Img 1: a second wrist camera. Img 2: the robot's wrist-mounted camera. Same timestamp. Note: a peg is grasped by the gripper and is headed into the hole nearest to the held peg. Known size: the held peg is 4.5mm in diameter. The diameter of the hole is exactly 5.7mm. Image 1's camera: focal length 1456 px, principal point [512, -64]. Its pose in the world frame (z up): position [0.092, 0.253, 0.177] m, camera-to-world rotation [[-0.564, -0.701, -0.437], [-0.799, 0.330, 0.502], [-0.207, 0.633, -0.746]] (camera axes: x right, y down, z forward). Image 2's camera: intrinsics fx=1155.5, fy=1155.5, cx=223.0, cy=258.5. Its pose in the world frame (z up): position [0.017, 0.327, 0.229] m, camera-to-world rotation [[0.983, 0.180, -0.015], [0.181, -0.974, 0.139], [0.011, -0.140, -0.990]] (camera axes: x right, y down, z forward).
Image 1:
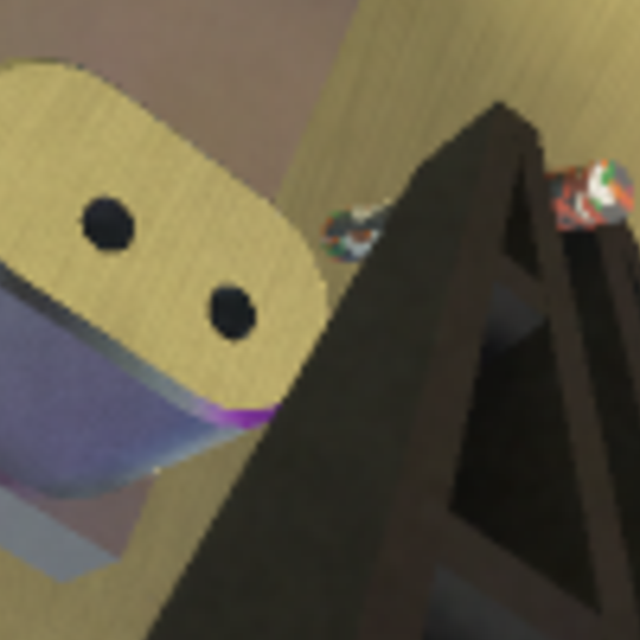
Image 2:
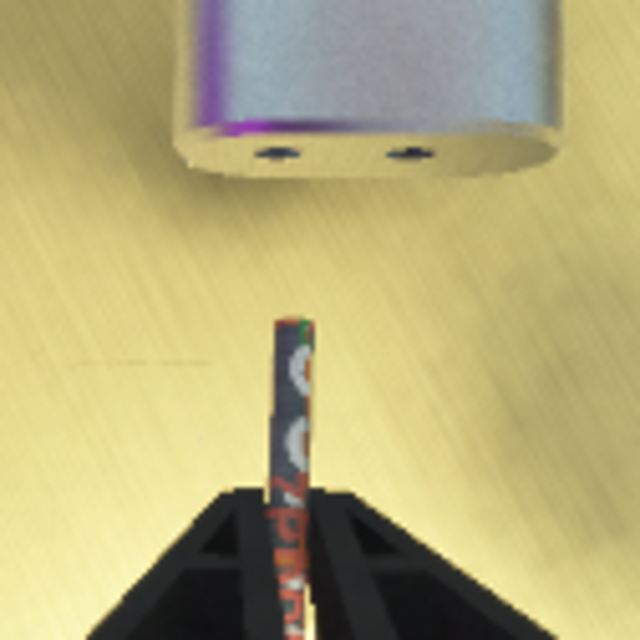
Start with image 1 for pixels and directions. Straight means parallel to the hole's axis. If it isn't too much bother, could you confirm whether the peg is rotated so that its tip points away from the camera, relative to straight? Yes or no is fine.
Yes
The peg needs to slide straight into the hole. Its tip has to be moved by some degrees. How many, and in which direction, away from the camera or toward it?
10.1 degrees, toward the camera.
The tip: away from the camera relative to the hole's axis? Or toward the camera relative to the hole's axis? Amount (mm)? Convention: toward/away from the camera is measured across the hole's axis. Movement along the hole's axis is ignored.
toward, 1 mm
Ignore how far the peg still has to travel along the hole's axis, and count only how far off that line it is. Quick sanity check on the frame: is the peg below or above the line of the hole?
Above
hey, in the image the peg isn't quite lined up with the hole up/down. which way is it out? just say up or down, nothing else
up
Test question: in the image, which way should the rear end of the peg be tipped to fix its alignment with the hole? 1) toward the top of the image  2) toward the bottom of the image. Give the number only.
1
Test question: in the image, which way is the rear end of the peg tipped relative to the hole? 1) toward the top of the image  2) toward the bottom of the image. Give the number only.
2
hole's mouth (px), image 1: [231, 312]
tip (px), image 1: [342, 236]
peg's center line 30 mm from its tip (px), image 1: [569, 198]
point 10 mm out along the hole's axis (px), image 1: [292, 280]
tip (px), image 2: [294, 324]
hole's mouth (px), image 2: [278, 153]
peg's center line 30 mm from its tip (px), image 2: [284, 599]
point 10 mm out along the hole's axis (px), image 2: [278, 239]
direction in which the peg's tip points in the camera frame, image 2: [0.06, -0.92, 0.38]
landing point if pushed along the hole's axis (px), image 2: [293, 153]
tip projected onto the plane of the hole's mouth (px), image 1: [218, 303]
